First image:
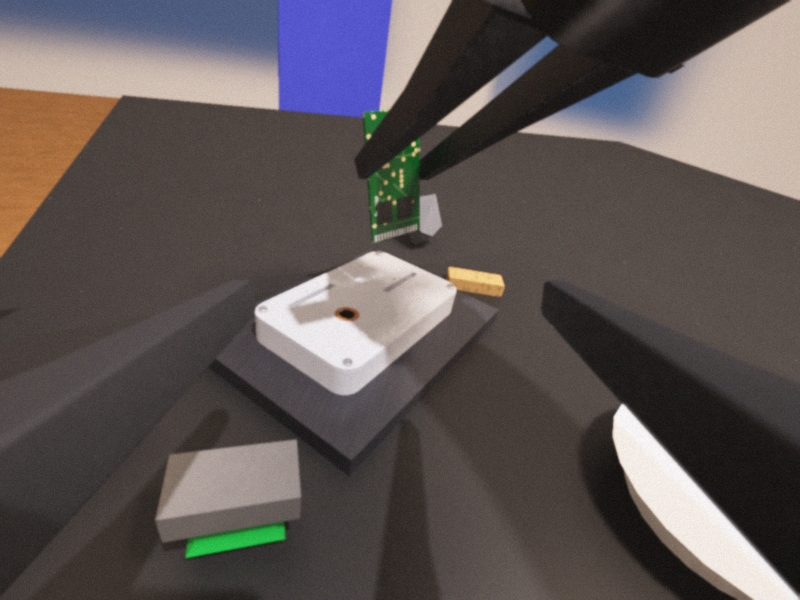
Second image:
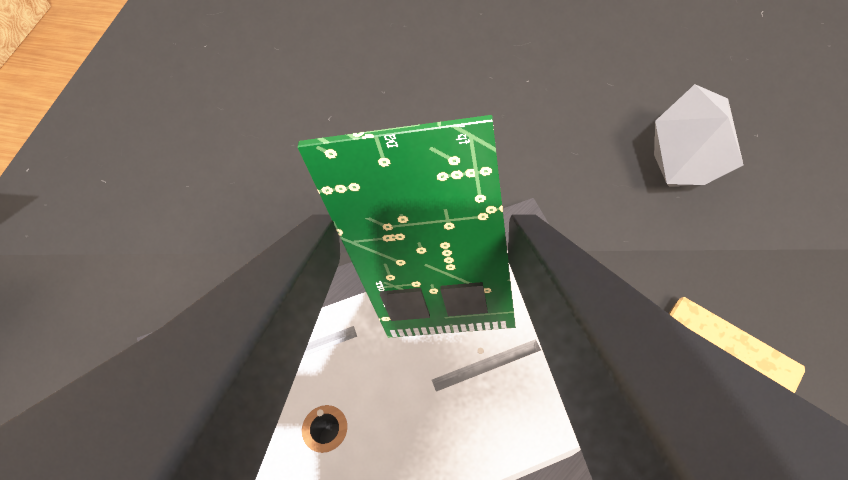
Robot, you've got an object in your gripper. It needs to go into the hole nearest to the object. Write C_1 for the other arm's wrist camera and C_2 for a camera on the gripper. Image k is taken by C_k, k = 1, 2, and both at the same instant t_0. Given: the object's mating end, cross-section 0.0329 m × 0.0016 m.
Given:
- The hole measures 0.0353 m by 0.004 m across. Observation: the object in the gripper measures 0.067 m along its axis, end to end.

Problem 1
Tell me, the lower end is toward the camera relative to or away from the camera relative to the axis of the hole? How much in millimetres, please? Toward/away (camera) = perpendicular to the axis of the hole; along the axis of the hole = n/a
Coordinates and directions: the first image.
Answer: toward, 8.2 mm
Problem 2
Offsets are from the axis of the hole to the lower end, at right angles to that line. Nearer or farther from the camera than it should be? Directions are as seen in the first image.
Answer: nearer
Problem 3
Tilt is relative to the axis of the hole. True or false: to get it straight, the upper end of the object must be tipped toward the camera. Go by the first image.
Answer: True
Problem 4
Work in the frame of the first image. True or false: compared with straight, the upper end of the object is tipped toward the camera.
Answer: False
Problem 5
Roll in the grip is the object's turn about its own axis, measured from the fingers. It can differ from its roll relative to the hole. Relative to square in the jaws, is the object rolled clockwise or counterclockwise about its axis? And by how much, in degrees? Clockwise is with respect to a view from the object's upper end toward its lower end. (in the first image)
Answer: clockwise, 1°
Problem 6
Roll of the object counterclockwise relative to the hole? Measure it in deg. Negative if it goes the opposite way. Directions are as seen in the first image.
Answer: -20
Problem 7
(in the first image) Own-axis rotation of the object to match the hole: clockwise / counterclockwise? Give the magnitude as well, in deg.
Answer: counterclockwise, 20°
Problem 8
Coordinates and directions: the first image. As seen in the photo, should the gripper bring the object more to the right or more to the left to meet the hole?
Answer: It should bring it more to the right.
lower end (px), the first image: (396, 235)
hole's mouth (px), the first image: (400, 281)
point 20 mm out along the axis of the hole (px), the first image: (405, 253)
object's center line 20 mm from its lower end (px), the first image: (395, 201)
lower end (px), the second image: (450, 330)
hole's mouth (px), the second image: (486, 364)
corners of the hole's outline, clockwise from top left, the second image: (431, 379), (535, 338), (541, 350), (436, 391)
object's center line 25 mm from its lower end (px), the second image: (434, 274)
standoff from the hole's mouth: 34.4 mm
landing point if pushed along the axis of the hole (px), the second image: (452, 371)
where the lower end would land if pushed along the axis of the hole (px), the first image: (388, 286)
